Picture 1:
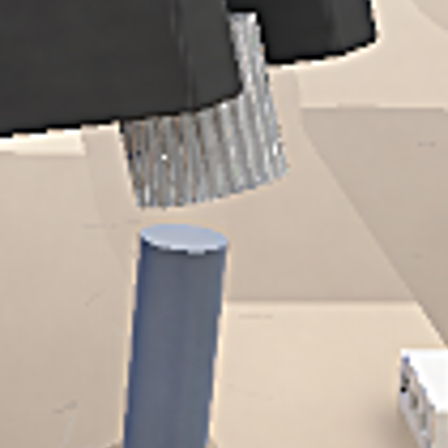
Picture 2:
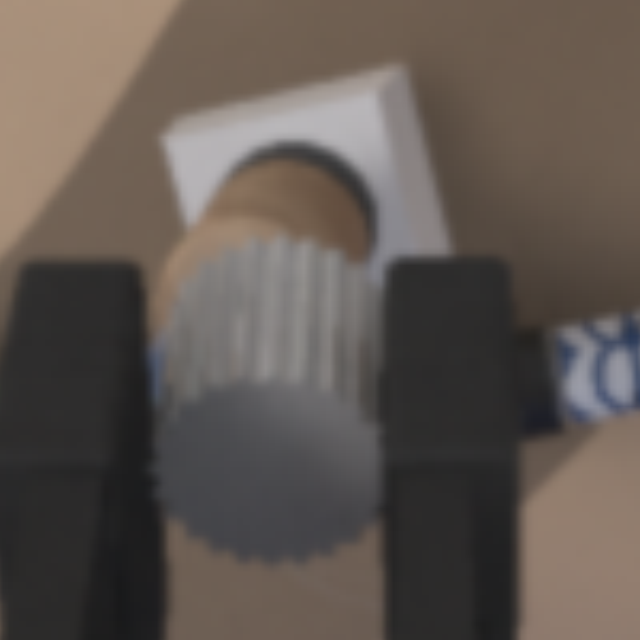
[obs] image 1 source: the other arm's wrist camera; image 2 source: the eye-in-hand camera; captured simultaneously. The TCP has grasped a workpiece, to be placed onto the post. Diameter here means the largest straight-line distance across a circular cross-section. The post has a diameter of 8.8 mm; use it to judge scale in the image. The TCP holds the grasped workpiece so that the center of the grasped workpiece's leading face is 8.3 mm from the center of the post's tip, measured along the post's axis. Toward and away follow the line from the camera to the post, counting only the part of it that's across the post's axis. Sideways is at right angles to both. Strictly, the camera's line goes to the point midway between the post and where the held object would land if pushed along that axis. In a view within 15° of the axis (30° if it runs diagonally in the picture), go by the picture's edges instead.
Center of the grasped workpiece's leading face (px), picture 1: (212, 187)
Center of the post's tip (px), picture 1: (184, 237)
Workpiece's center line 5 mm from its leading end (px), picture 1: (200, 134)
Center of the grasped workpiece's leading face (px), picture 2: (281, 330)
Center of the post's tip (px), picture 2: (189, 409)
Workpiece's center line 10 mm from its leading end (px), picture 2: (275, 427)
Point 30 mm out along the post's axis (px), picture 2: (94, 577)
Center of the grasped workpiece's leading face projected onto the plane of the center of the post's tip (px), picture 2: (300, 294)
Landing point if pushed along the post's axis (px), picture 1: (204, 273)
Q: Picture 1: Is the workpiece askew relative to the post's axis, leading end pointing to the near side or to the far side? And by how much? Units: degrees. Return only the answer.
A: Near side, 6°
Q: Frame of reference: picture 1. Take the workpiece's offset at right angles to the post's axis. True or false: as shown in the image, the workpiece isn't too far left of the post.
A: True
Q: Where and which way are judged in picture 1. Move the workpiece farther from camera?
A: Yes
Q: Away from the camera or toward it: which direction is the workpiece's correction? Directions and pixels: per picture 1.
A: Away from the camera.
